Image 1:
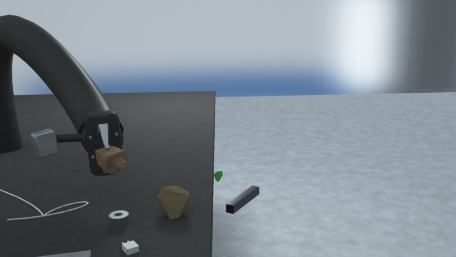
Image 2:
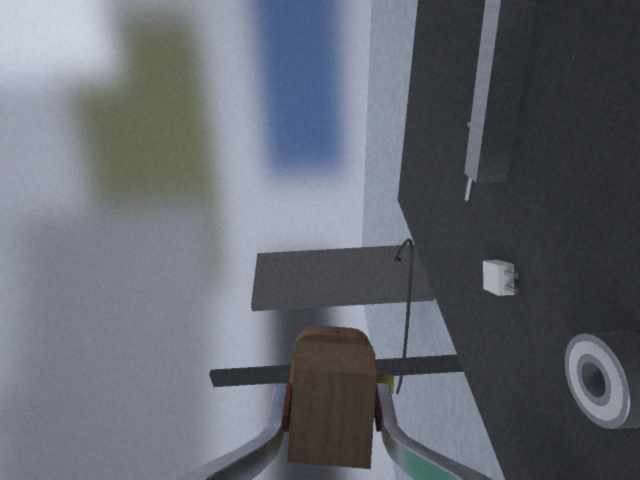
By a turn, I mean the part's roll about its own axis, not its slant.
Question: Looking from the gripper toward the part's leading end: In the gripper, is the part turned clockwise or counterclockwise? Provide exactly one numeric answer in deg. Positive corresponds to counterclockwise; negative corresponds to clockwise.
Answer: -5
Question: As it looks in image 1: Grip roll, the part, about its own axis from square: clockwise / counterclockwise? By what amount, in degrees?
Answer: counterclockwise, 5°
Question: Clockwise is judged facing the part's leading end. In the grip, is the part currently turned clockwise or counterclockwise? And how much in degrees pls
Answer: counterclockwise, 5°
